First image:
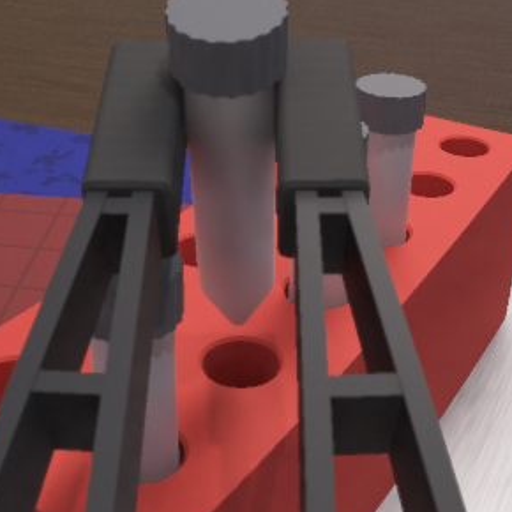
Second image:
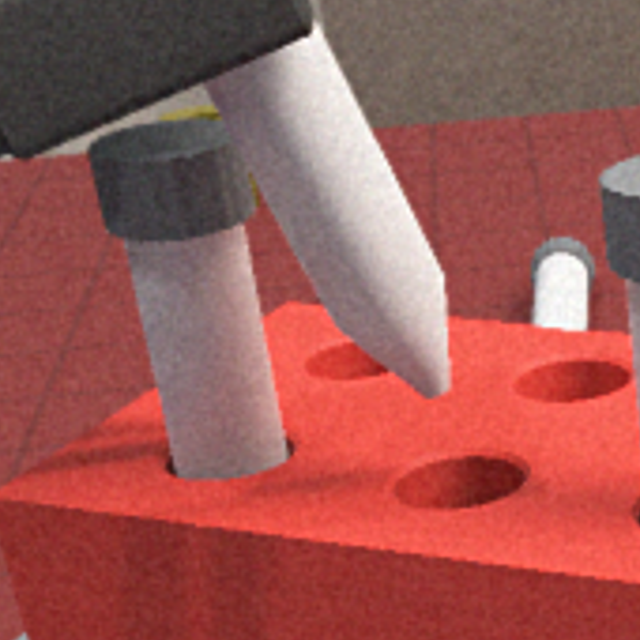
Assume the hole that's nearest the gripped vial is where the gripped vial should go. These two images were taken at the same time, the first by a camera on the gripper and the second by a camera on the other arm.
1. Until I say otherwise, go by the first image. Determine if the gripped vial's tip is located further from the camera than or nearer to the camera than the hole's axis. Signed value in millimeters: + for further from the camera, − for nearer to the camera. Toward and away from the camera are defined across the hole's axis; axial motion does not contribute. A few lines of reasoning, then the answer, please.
The first image: tip at [238, 319], hole at [241, 360]
The second image: tip at [437, 391], hole at [458, 477]
Let g be the gap along the axis, d the offset away from the first image's camera, and s the offset to the right in the first image
s ≈ -0.5 mm
In the first image it looks 6.1 mm out along the axis: 0.79 g + 0.61 d = 6.1
In the second image it looks -0.8 mm across the axis (right is positive): 1.0 d + 0.03 s = -0.8
Solving: g = 8.3 mm, d = -0.8 mm
Final answer: -0.8
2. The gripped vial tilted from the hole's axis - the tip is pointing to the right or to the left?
right
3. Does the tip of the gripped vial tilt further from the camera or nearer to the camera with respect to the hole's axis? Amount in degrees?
18° further
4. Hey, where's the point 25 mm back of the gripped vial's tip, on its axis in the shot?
[233, 198]
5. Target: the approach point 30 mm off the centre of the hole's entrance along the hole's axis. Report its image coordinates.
[243, 183]
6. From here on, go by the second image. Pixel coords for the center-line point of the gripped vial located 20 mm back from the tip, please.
[330, 188]
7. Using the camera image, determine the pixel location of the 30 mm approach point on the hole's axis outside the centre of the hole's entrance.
[410, 151]
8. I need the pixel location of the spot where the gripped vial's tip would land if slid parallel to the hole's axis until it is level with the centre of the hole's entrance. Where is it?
[449, 476]
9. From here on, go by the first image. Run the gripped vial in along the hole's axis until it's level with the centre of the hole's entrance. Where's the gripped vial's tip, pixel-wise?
[237, 363]
